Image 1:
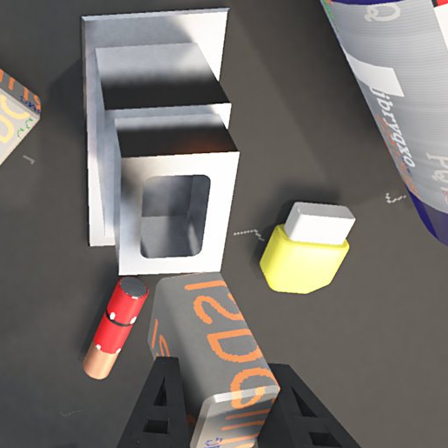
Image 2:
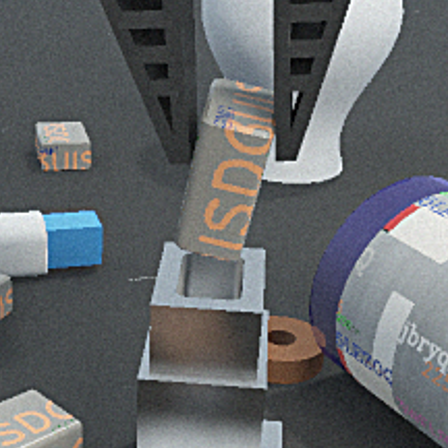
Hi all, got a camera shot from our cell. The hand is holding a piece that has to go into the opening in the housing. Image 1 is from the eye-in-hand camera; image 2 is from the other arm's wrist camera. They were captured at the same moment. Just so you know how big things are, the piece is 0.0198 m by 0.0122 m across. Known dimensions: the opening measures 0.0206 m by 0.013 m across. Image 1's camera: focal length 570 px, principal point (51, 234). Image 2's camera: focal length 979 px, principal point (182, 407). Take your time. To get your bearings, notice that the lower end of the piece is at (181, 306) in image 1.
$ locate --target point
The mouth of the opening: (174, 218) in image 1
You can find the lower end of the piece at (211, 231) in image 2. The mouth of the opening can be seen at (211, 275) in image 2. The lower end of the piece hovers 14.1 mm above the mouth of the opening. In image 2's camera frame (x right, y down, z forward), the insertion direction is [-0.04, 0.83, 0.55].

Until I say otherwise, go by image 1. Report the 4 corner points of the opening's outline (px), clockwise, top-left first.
(143, 176), (212, 173), (201, 256), (139, 259)
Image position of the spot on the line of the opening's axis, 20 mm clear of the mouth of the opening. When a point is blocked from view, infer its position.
(192, 288)
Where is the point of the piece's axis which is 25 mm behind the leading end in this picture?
(232, 426)
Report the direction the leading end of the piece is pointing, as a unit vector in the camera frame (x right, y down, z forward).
[-0.17, -0.68, 0.72]
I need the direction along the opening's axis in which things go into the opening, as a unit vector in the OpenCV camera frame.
[0.01, -0.62, 0.78]
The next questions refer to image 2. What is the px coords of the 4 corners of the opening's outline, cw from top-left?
(183, 251), (244, 256), (241, 301), (174, 296)
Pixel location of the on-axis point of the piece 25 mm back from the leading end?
(242, 104)
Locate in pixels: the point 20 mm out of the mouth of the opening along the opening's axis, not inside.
(216, 181)
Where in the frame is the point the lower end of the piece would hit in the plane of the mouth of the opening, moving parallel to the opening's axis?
(207, 298)
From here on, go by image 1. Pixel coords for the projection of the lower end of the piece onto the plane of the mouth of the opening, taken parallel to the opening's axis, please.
(169, 258)
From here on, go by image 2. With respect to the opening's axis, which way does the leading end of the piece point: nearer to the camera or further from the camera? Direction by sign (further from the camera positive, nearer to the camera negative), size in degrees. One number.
6
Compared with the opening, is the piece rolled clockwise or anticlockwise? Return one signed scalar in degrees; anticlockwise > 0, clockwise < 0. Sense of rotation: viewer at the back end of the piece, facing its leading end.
-2
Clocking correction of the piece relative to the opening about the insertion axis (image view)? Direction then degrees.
CCW 2 deg
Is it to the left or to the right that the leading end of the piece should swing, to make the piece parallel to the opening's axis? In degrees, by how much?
Right, 9 degrees
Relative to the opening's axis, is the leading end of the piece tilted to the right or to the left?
Left
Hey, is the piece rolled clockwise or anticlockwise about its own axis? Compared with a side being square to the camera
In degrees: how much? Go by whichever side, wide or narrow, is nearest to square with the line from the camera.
Anticlockwise, 1 degree
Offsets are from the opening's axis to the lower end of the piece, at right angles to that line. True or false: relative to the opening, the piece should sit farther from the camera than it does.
True
